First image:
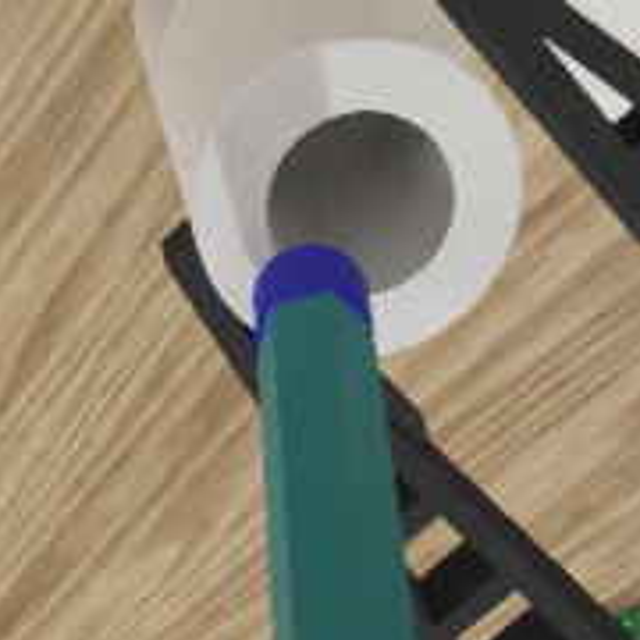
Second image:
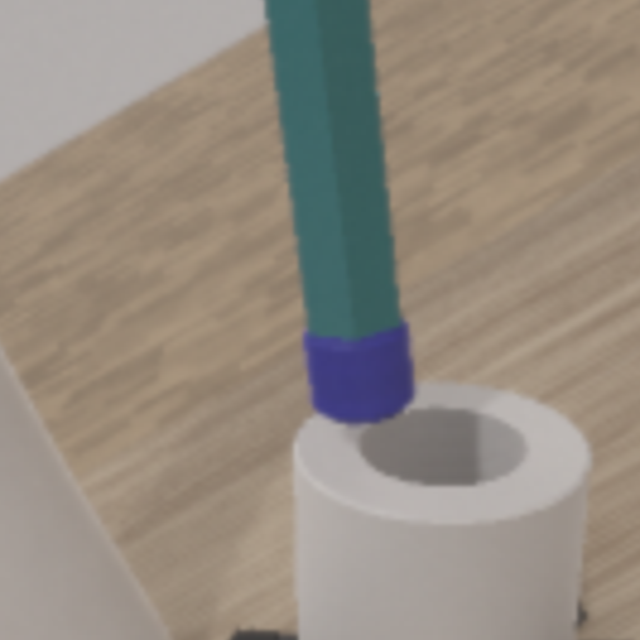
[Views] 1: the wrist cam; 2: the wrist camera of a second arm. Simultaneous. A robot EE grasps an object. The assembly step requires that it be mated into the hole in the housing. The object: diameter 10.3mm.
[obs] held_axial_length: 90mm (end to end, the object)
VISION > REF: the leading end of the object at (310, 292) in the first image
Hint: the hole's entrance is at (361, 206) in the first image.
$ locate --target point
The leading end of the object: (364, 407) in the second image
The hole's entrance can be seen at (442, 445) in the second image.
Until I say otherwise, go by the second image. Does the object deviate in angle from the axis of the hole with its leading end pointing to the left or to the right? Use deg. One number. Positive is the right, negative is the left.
7
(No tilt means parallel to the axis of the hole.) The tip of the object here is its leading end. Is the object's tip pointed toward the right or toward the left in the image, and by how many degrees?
Toward the right, 7°
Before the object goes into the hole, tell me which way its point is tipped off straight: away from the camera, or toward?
Toward
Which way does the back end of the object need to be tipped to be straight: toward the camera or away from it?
The back end needs to be tipped toward the camera.
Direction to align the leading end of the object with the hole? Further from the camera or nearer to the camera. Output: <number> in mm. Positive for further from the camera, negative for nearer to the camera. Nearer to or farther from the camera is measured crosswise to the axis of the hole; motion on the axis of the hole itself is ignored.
0.5
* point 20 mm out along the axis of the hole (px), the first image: (407, 308)
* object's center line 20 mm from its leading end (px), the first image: (321, 412)
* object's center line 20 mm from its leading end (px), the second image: (341, 205)
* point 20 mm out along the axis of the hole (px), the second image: (449, 252)
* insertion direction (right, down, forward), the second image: [-0.03, 0.81, 0.58]
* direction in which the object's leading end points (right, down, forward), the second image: [0.09, 0.84, 0.54]
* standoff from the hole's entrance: 4.2 mm
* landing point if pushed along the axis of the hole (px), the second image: (364, 446)
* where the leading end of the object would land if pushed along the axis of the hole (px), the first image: (302, 271)
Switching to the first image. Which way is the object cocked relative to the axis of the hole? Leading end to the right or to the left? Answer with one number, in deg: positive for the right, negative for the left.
7
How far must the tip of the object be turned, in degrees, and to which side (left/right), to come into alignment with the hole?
7 degrees, left
